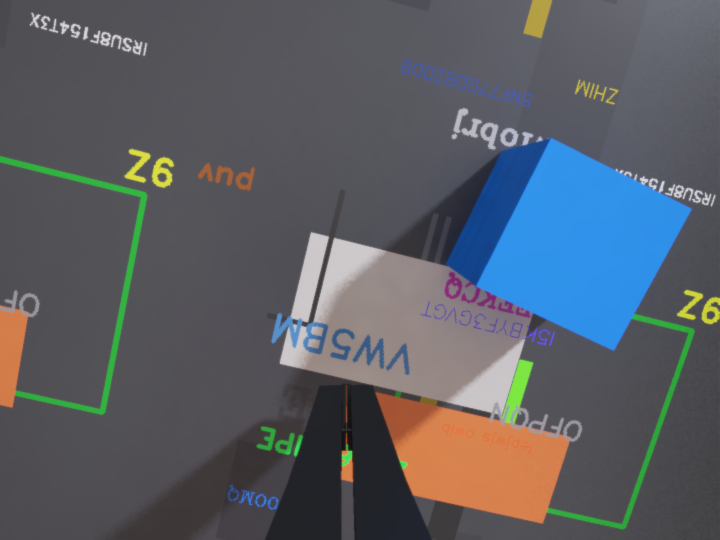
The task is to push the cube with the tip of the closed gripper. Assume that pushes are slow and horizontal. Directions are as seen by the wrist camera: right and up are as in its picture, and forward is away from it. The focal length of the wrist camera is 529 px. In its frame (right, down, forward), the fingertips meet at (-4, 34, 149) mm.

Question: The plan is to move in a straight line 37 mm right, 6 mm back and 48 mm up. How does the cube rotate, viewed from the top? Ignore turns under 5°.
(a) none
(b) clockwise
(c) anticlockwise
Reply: b

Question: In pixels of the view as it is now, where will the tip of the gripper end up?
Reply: (482, 218)
